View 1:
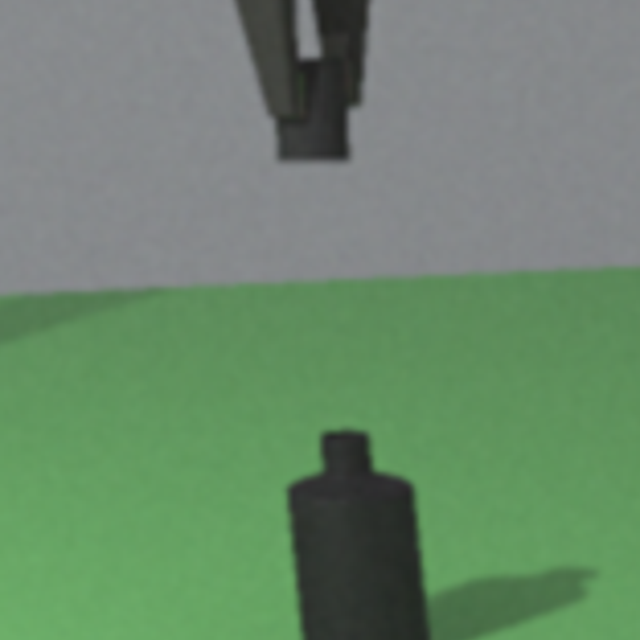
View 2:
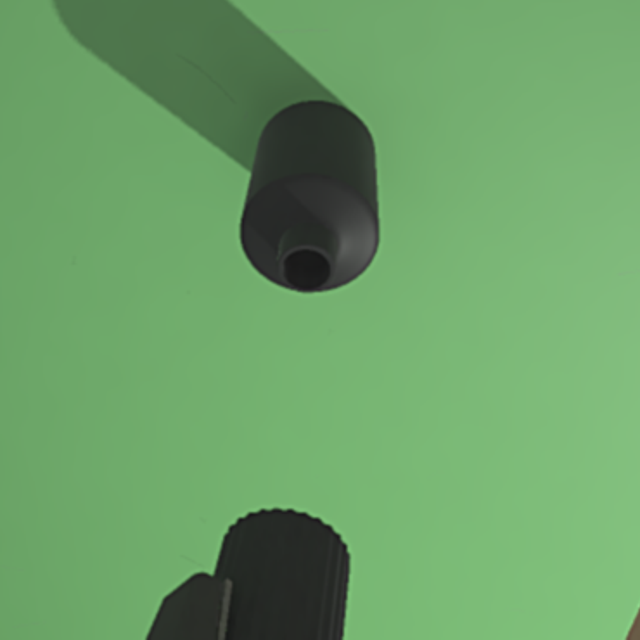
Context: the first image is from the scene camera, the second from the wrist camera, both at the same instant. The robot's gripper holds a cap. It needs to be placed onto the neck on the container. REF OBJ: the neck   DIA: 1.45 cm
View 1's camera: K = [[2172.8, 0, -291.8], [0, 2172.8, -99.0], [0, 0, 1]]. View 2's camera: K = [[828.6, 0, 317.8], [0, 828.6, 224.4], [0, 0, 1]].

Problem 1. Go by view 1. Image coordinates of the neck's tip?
(344, 434)
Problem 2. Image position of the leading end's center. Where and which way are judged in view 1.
(313, 161)
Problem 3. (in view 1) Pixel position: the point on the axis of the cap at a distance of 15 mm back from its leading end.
(311, 110)
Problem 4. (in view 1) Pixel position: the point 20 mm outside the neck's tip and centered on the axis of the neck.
(337, 366)
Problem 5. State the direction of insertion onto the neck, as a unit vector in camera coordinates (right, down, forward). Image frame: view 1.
[0.09, 0.99, -0.05]
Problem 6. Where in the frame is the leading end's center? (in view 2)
(285, 555)
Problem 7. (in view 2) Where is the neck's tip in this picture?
(306, 269)
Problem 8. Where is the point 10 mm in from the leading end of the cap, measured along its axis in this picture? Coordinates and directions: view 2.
(275, 609)
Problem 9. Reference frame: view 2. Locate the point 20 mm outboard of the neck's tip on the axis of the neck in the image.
(302, 320)
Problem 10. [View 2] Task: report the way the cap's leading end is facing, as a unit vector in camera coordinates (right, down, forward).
[0.11, -0.46, 0.88]
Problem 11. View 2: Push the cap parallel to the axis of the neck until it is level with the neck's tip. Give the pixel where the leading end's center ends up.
(308, 272)
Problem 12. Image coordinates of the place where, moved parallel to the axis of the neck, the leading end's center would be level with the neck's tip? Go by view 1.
(341, 435)
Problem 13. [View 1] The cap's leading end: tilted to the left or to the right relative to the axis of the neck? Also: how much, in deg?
Left, 4 degrees
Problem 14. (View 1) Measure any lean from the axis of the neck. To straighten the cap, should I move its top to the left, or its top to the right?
Top to the left
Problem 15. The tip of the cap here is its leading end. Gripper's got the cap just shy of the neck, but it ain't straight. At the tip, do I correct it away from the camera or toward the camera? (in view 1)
Away
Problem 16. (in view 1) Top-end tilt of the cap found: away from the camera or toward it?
The top end is tilted 5° away from the camera.
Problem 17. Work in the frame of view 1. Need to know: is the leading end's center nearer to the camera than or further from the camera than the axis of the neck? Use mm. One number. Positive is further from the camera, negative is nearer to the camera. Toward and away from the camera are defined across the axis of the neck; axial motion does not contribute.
-0.6
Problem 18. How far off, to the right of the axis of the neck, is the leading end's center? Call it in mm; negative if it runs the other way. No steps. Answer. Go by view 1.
-0.7
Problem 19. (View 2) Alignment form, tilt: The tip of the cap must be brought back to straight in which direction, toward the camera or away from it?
The tip must be brought back 4° toward the camera.
